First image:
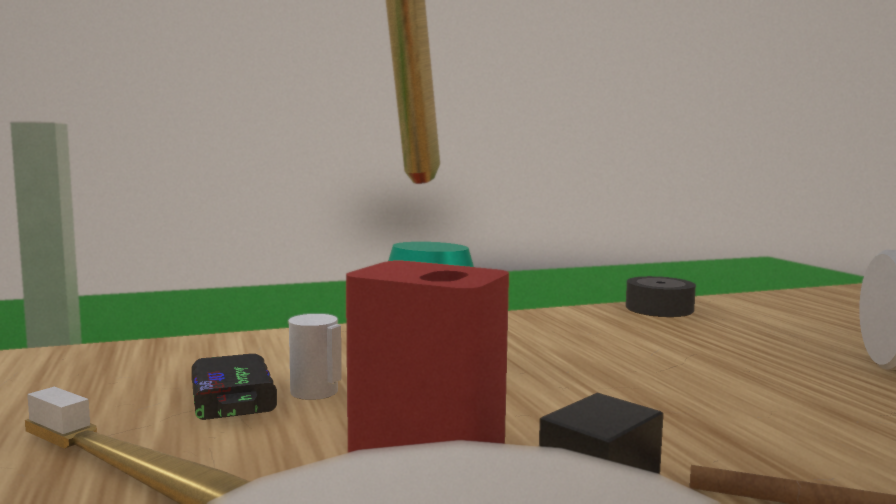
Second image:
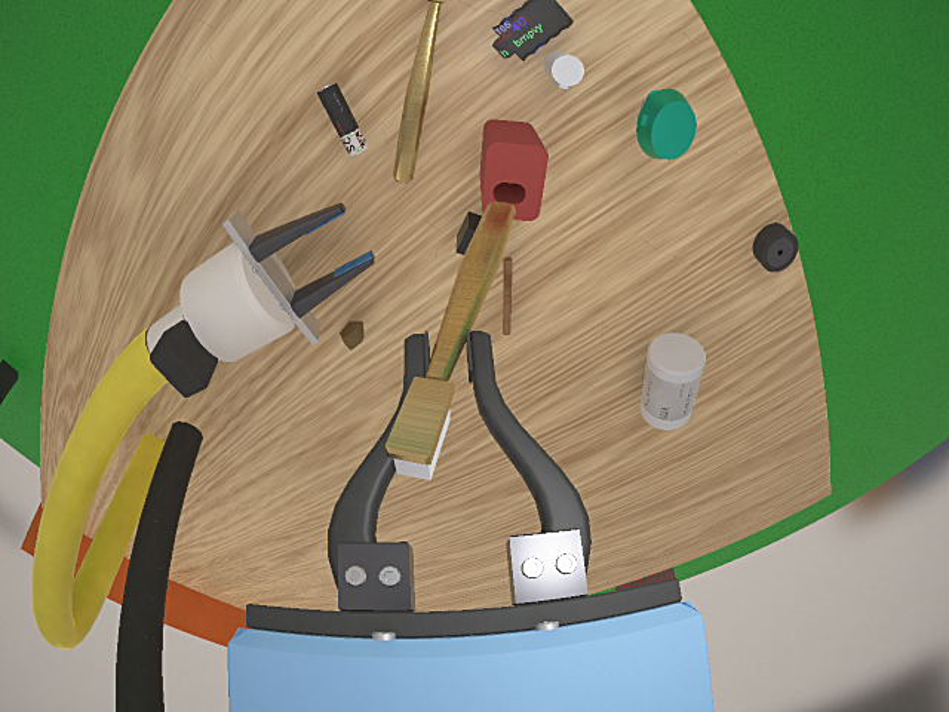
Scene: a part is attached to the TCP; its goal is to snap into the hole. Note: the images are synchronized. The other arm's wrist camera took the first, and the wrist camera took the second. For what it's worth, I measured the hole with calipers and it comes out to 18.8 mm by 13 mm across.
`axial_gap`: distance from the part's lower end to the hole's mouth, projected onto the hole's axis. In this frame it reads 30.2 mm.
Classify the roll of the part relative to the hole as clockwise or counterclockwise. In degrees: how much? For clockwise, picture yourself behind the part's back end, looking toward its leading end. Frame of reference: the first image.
Counterclockwise, 4°
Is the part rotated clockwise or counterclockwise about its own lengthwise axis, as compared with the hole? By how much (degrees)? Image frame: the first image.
Counterclockwise, 4°
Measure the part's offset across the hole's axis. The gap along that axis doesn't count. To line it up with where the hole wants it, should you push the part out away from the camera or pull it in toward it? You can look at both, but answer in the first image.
Push out
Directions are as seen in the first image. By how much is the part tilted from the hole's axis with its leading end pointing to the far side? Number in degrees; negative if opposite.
11
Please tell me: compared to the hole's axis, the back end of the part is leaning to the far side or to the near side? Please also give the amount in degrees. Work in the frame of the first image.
Near side, 11°
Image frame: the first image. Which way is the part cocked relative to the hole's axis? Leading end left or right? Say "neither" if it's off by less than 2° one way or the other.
Right
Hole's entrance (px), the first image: (444, 276)
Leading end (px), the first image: (423, 180)
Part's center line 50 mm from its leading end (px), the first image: (406, 6)
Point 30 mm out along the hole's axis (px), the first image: (445, 180)
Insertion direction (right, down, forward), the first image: [-0.01, 0.99, 0.15]
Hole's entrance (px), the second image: (509, 193)
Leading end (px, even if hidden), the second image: (502, 207)
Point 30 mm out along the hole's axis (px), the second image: (514, 215)
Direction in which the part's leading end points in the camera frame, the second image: [0.21, -0.64, 0.74]
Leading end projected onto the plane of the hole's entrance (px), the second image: (498, 185)
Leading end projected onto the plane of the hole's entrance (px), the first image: (423, 278)
